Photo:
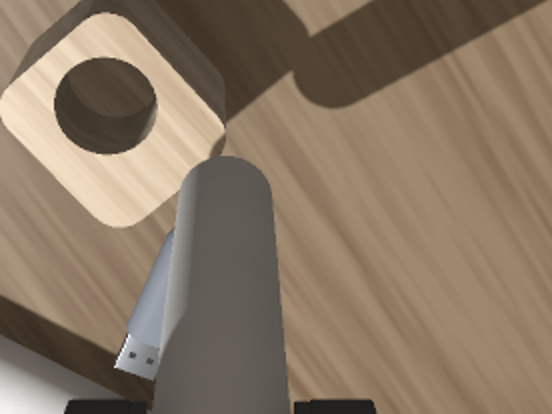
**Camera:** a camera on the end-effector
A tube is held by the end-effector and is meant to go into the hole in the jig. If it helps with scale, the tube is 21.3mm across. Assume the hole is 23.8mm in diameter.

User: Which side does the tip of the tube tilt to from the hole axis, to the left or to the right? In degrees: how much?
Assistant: Right, 1°

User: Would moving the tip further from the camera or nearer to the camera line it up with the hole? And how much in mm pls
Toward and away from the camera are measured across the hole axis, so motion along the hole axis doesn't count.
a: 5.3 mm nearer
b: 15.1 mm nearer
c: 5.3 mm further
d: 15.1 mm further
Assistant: b

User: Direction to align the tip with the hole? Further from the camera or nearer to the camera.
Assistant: Nearer

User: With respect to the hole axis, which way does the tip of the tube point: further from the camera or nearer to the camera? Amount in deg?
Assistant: Further, 1°
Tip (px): (225, 199)
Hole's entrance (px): (105, 106)
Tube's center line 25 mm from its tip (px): (224, 247)
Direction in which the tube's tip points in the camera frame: [0.00, -0.31, 0.95]
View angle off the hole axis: 20°
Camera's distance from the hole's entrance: 25.6 cm
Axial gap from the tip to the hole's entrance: 11.0 mm
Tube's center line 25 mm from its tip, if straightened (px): (226, 249)
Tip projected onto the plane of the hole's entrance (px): (225, 180)
